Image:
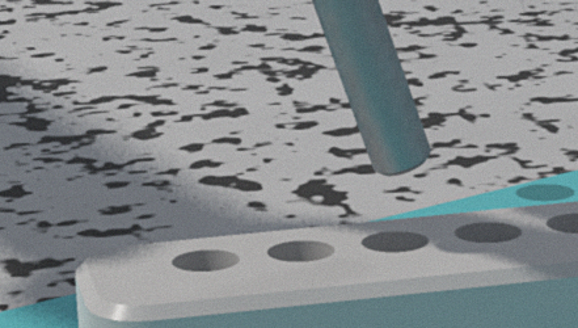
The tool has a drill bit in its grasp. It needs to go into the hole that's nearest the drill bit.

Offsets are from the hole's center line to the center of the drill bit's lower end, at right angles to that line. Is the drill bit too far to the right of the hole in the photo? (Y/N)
Y
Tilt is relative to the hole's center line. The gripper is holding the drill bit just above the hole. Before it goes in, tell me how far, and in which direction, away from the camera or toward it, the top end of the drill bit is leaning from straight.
6 degrees, toward the camera
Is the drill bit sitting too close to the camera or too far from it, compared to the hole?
Too close
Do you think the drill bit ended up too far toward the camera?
Yes
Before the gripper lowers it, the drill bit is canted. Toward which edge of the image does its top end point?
Left
